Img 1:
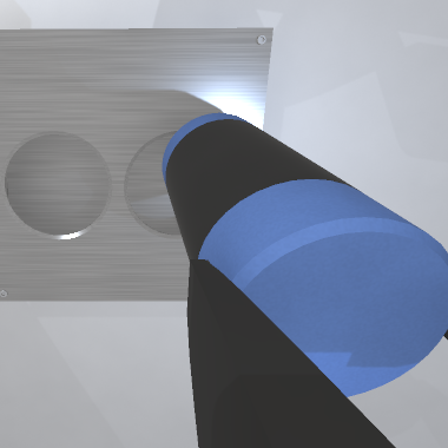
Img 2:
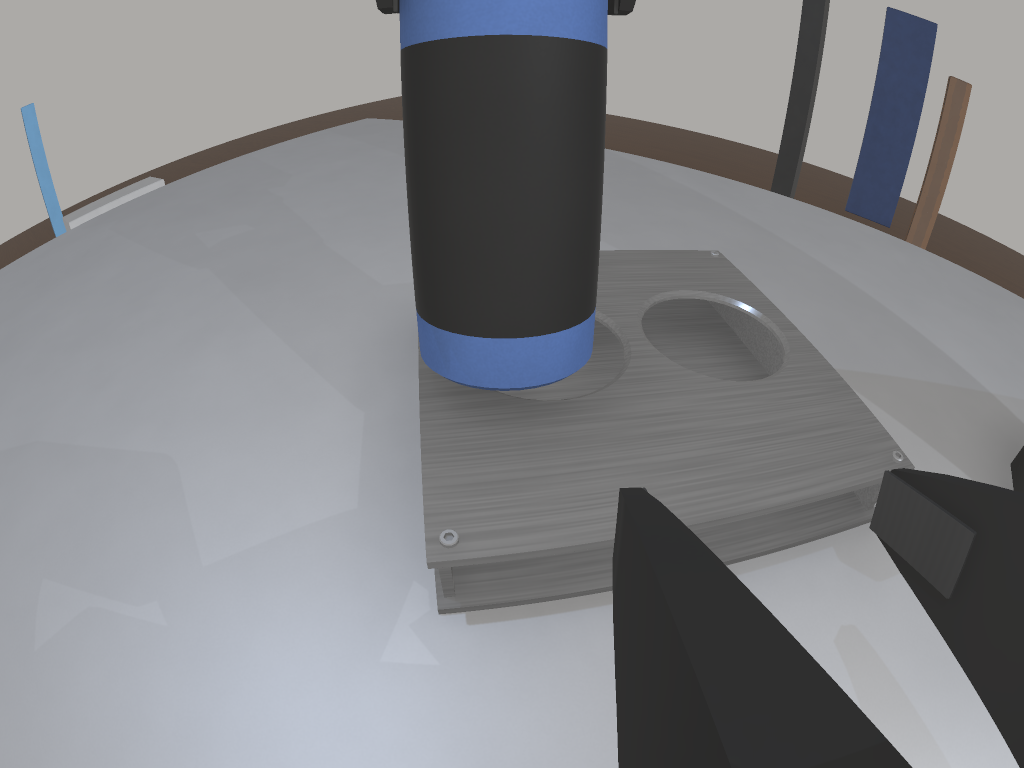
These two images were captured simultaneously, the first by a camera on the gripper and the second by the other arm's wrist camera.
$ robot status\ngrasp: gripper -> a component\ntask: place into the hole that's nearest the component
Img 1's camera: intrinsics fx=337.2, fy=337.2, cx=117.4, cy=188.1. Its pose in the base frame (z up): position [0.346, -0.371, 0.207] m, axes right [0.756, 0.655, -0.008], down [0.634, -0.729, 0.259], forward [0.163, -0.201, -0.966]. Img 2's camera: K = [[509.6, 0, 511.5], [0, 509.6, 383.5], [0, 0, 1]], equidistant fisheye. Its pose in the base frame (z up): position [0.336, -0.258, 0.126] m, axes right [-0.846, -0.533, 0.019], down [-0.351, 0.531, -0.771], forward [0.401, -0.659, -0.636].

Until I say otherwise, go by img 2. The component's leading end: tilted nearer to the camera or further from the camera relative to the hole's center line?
Nearer

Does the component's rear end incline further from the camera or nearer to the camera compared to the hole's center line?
Further

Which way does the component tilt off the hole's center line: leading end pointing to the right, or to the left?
Right

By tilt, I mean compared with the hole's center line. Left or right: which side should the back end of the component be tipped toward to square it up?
Right

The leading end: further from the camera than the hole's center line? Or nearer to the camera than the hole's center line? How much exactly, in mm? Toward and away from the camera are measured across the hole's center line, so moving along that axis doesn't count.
17.6 mm nearer

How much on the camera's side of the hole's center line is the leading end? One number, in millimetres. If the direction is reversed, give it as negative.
17.6
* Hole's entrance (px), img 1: (180, 187)
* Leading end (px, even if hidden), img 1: (212, 163)
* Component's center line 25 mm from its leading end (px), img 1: (226, 181)
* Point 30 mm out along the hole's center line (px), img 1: (191, 203)
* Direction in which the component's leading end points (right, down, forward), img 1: [0.01, -0.40, 0.92]
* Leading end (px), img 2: (506, 349)
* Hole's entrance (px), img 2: (541, 341)
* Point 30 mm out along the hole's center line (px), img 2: (546, 261)
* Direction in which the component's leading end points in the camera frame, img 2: [0.00, 0.86, 0.52]
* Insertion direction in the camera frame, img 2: [-0.02, 0.77, 0.64]
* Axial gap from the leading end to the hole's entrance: 8.6 mm
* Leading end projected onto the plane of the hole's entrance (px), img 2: (506, 371)
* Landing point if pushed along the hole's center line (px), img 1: (208, 160)
